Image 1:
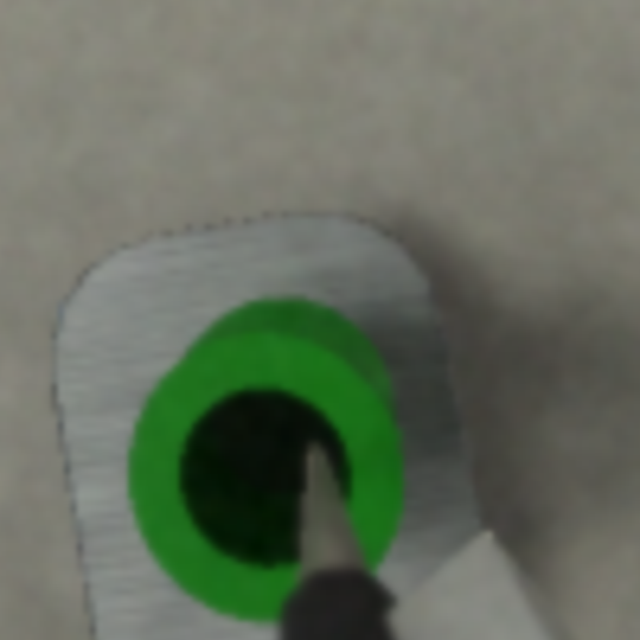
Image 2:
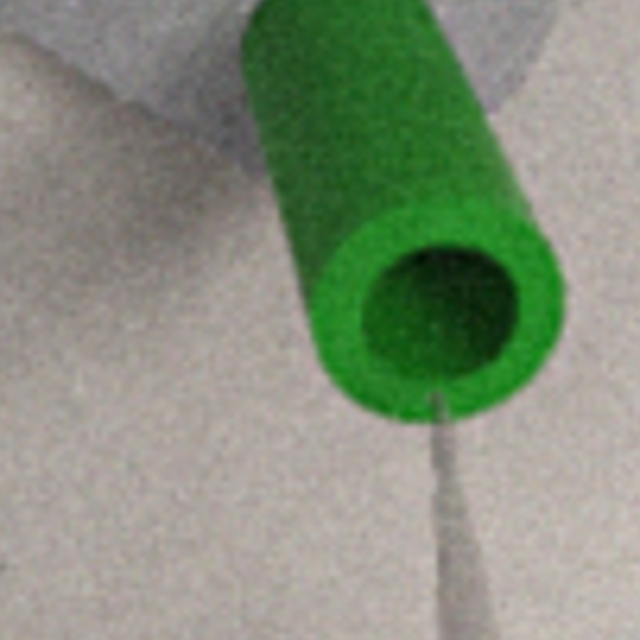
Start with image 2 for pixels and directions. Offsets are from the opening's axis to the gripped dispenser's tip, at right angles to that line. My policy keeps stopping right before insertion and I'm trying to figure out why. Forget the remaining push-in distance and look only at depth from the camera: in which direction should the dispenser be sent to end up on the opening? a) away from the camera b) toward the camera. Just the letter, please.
b

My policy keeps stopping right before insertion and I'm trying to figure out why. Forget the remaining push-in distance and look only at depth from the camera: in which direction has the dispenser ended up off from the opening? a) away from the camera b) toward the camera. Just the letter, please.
a

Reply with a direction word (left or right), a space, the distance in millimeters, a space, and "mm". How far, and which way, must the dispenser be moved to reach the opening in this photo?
right 2 mm

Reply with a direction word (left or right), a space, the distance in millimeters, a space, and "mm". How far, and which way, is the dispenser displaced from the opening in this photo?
left 2 mm

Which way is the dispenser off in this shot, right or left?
It's off to the left.

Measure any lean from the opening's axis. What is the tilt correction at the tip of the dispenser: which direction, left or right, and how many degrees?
Left, 5°

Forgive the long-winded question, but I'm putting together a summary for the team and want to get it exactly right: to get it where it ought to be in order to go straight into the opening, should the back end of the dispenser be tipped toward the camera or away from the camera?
Away

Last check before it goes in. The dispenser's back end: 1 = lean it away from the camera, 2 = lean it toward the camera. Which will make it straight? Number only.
1

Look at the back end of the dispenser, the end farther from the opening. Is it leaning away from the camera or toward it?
Toward it
